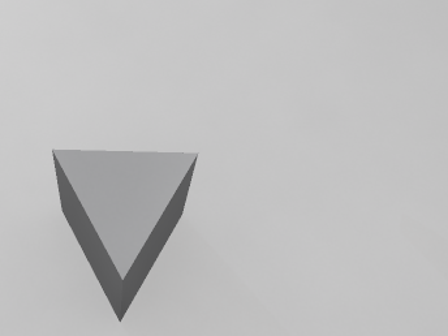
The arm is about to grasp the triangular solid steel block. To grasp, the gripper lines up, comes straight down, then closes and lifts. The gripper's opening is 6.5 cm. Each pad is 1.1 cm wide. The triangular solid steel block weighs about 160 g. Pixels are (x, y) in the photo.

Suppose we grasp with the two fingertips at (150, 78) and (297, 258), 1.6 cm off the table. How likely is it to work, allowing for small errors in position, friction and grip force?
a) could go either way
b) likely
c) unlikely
c
